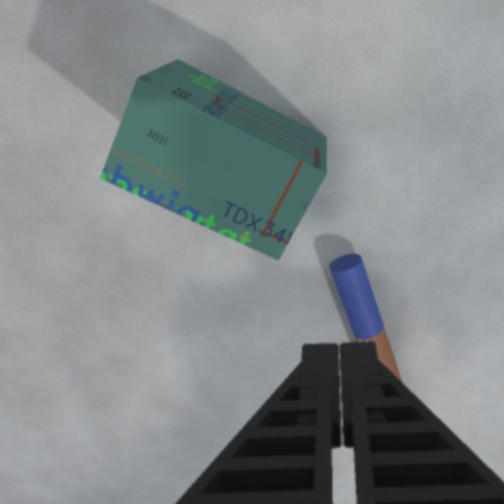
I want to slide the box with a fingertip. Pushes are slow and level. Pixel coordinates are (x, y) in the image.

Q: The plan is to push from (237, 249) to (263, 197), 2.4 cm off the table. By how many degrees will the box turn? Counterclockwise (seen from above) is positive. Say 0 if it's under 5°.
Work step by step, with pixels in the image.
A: In the image, it goes mostly up.
The center of mass is at (225, 155).
The push's line passes right of the center of mass.
Pushing up, right of the center of mass, turns it counterclockwise.
Answer: 24
